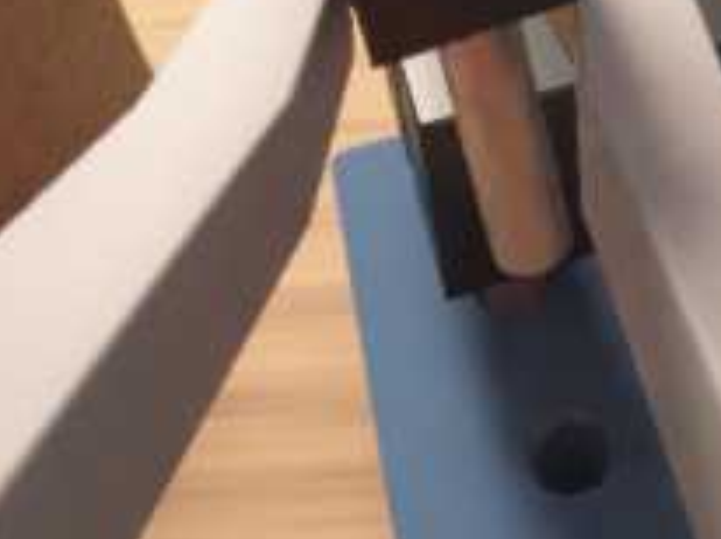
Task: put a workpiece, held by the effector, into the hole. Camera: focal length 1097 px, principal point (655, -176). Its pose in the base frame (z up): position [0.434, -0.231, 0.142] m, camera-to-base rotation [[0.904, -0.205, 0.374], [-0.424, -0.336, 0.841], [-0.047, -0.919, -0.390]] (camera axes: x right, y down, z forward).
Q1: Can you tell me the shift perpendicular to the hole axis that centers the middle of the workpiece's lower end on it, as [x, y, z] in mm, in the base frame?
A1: [1.6, -0.9, 0.0]
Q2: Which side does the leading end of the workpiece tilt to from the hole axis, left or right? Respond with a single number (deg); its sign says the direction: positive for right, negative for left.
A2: 6
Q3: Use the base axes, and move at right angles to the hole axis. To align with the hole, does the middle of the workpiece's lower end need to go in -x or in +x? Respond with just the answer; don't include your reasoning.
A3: +x
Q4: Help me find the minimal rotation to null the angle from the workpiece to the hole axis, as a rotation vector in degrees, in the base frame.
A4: [2, 5, 0]
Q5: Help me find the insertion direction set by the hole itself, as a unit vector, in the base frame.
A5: [0.00, 0.00, -1.00]
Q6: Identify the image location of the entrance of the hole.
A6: (572, 451)
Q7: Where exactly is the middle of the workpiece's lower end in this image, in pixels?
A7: (532, 244)
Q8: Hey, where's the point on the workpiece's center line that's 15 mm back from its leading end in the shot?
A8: (503, 129)
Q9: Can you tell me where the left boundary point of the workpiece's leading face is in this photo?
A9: (493, 254)
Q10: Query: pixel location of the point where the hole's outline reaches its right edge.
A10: (611, 443)
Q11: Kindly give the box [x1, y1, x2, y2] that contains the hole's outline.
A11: [533, 416, 611, 489]
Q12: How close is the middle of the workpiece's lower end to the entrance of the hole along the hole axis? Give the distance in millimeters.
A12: 30.8 mm
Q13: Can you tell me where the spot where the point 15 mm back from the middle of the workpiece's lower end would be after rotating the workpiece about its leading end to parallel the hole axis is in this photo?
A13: (518, 127)
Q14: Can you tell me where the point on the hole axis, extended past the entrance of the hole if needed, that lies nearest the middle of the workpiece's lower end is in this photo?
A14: (549, 244)
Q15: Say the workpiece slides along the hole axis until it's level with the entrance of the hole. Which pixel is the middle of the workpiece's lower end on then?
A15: (556, 451)
